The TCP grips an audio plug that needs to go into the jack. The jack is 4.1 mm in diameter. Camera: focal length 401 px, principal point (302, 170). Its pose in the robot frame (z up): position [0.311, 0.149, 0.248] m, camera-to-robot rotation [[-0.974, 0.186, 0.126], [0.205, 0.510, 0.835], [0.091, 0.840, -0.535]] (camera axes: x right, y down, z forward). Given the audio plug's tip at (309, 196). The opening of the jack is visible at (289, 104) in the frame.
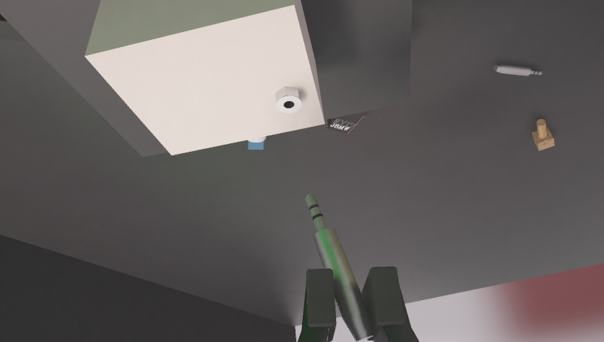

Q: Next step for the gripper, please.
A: Tilt the audio plug's rear end 13° left and 2° toward the camera, pivoting on its leading end. Move the audio plug 3.8 mm left and 3.5 mm toward the camera. Then guide it straight in.
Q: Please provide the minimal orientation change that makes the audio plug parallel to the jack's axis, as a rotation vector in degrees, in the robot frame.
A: [4, 13, 0]
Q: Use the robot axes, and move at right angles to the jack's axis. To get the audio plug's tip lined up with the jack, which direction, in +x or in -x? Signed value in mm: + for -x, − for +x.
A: -3.2
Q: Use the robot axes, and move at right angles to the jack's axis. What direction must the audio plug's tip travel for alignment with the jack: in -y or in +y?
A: -y
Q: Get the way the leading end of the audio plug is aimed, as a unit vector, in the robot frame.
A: [0.22, -0.07, -0.97]
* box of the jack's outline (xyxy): [283, 100, 294, 108]
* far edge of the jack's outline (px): (289, 108)
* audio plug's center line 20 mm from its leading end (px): (330, 251)
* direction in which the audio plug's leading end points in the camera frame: [-0.32, -0.81, 0.49]
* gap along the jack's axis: 37.8 mm
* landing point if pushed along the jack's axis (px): (299, 109)
